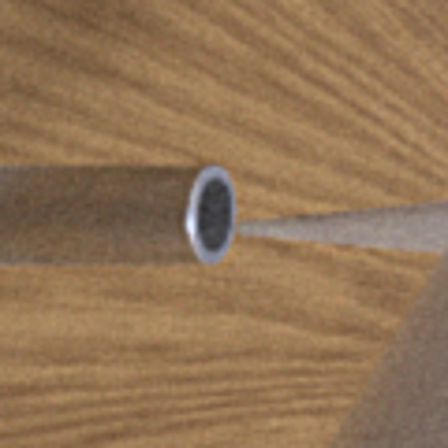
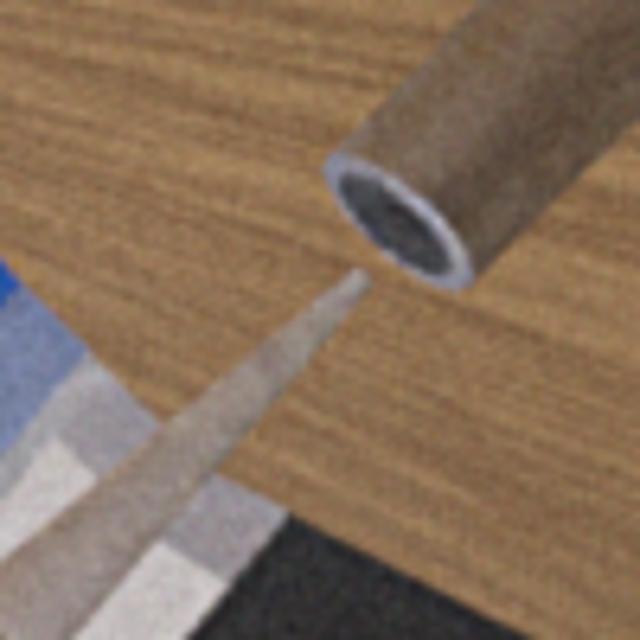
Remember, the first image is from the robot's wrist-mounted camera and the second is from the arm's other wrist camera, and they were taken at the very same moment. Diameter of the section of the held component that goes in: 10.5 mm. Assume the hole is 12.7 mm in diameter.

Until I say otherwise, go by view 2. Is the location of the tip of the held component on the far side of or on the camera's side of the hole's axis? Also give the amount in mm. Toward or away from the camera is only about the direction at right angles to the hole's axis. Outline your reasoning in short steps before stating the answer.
View 2: tip at (363, 276), hole at (393, 226)
View 1: tip at (239, 227), hole at (215, 214)
Let g be the gap along the axis, d the offset away from view 2's camera, and s the offset downward in view 2
s ≈ 1.2 mm
In view 2 it looks 4.4 mm out along the axis: 0.96 g + 0.29 d = 4.4
In view 1 it looks 2.1 mm across the axis (down is positive): -0.57 d - 0.82 s = 2.1
Solving: g = 6.2 mm, d = -5.4 mm
Answer: Camera's side, 5.4 mm
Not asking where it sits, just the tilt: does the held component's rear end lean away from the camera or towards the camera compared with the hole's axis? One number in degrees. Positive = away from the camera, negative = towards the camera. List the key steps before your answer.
If it were straight, the held component would be seen about 75° from end-on
It's seen about 76° from end-on
Its rear end leans 76 - 75 = 1° away from the camera, so its tip points towards the camera
Answer: 1
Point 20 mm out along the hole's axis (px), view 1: (336, 214)
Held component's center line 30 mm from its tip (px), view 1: (428, 226)
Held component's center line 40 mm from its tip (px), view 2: (24, 611)
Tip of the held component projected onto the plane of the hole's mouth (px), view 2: (419, 220)
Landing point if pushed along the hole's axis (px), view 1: (199, 227)
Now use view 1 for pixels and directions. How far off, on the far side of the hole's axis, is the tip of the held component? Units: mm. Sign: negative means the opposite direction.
-5.3
